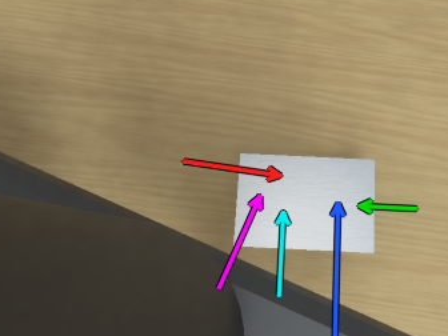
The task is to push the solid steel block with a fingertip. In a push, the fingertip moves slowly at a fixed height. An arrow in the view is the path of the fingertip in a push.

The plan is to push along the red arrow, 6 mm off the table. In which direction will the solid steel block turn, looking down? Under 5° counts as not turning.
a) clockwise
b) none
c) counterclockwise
a
